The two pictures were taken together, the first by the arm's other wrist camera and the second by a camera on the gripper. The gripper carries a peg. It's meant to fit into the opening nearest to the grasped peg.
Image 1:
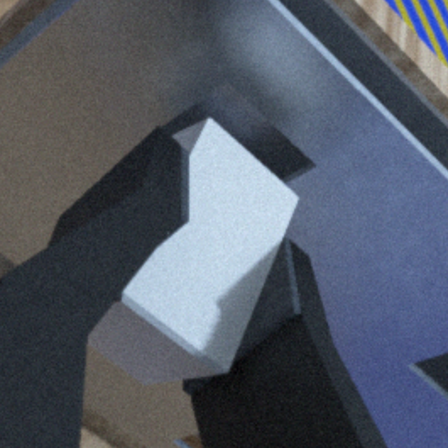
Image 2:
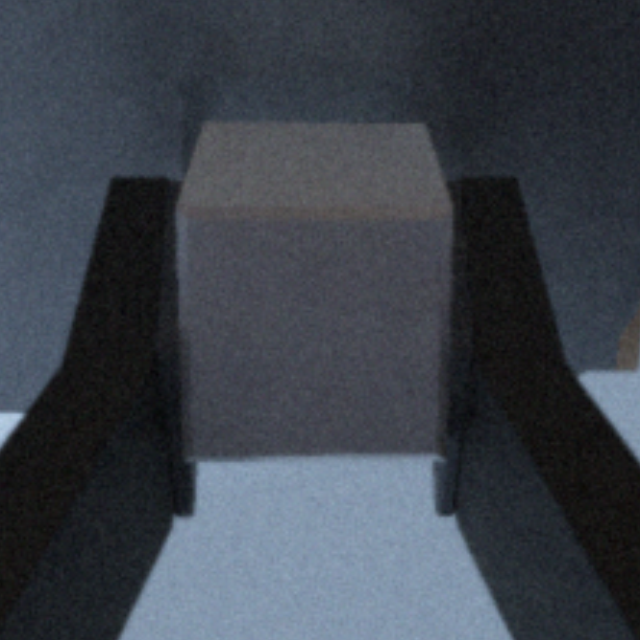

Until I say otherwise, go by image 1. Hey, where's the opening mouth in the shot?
(228, 152)

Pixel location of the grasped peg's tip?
(216, 171)

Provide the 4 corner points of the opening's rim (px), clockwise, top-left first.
(142, 139), (227, 82), (317, 166), (228, 213)

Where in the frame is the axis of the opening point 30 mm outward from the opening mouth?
(179, 301)

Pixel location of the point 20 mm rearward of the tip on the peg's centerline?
(165, 279)

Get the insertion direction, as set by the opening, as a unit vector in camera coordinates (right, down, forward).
[0.25, -0.72, 0.64]

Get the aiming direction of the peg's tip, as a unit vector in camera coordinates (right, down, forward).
[0.37, -0.78, 0.50]

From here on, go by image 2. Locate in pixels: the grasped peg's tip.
(314, 226)

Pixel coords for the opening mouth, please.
(294, 180)

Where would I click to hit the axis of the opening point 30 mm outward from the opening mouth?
(290, 345)

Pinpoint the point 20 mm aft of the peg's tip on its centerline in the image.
(314, 293)

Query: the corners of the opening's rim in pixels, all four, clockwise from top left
(178, 76), (407, 76), (402, 278), (187, 278)

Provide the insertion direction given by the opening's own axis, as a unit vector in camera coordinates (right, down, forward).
[-0.02, -0.48, 0.88]

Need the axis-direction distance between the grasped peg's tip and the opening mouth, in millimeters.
7

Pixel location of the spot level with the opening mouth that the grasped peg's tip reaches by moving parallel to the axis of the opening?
(314, 195)

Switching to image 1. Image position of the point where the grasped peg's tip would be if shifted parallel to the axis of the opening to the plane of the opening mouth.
(226, 141)

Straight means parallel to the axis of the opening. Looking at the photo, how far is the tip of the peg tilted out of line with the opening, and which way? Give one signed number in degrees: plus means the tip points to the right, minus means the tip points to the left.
6°

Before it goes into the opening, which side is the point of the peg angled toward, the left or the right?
It's angled toward the right.

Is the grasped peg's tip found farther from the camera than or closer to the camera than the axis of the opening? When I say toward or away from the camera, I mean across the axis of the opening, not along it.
closer

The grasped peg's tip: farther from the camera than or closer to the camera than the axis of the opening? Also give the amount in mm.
2 mm closer

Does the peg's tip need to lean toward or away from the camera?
It needs to lean away from the camera.

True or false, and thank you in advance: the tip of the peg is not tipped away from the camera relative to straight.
True

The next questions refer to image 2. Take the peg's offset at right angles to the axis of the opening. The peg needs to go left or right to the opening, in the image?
Left
